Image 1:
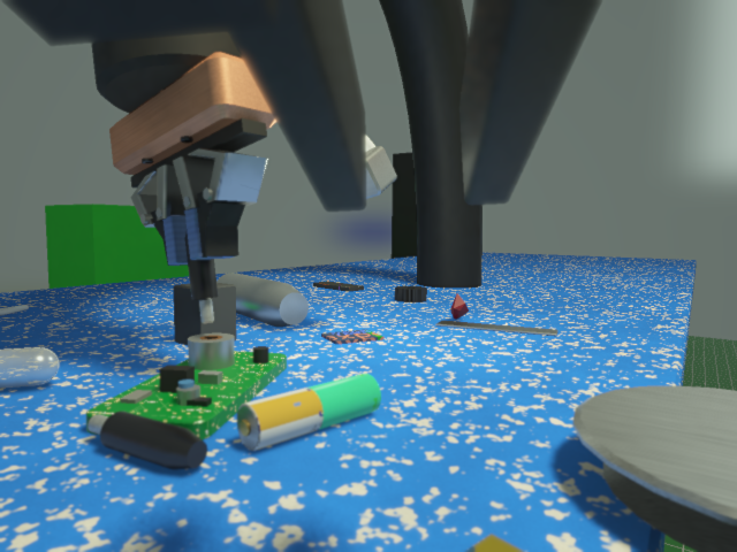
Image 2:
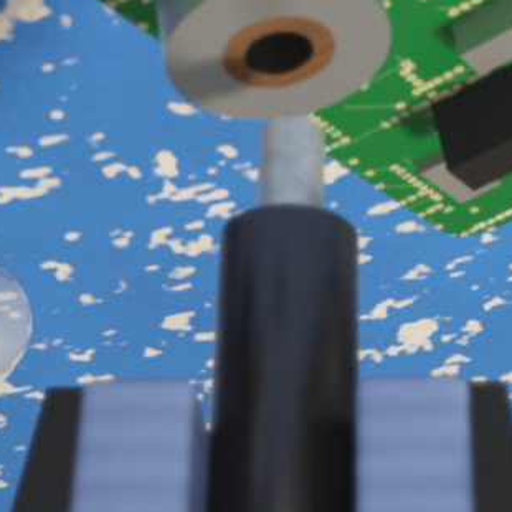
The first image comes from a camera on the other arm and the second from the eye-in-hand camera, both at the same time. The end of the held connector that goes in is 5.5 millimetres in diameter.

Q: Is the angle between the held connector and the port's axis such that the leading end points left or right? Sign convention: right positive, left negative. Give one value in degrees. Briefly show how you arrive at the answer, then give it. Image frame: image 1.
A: Leading end at (208, 323)
20 mm back along its center line: (202, 278)
If it were straight, that would be at (207, 277)
The difference has a component of 4.4 px left
At about 2.4 px/mm, that's 4.4 / 2.4 = 1.8 mm
Its tail end leans asin(1.8 / 20) = 5° that way, so its leading end points right
Final answer: 5

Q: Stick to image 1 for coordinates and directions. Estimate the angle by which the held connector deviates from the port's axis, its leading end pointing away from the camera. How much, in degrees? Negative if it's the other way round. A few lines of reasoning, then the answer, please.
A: If it were straight, the held connector would be seen about 80° from end-on
It's seen about 88° from end-on
Its tail end leans 88 - 80 = 8° away from the camera, so its leading end points towards the camera
Final answer: -8

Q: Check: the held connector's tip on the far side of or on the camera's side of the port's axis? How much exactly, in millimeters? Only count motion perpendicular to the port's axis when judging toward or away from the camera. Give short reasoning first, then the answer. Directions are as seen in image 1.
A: Image 1: leading end at (208, 323), port at (211, 337)
Image 2: leading end at (292, 126), port at (279, 53)
Let g be the gap along the axis, d the offset away from image 1's camera, and s the offset to the right in image 1
s ≈ -1.3 mm
In image 1 it looks 6.4 mm out along the axis: 0.98 g + 0.21 d = 6.4
In image 2 it looks -0.1 mm across the axis (right is positive): -0.82 d + 0.57 s = -0.1
Solving: g = 6.7 mm, d = -0.8 mm
Final answer: 0.8 mm to the camera's side

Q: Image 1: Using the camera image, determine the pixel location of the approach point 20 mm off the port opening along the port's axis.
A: (210, 292)

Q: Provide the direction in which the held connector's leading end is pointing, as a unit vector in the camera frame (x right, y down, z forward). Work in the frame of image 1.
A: [0.12, 0.99, -0.02]

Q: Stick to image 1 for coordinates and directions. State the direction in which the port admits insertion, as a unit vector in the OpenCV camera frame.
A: [-0.01, 1.00, 0.09]

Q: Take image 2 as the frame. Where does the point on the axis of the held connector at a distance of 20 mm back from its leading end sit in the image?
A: (287, 339)

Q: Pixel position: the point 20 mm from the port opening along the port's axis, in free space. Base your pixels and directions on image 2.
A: (317, 252)

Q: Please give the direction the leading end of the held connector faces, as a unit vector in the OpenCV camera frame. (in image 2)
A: [-0.02, -0.87, 0.50]

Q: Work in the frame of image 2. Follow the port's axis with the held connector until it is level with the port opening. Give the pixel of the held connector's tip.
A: (280, 63)

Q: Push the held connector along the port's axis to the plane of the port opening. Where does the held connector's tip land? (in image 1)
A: (208, 338)

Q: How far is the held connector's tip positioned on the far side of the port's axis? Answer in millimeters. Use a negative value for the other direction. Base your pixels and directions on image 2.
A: 1.5

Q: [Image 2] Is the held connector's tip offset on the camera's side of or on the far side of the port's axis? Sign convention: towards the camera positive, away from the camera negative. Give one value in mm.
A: -1.5
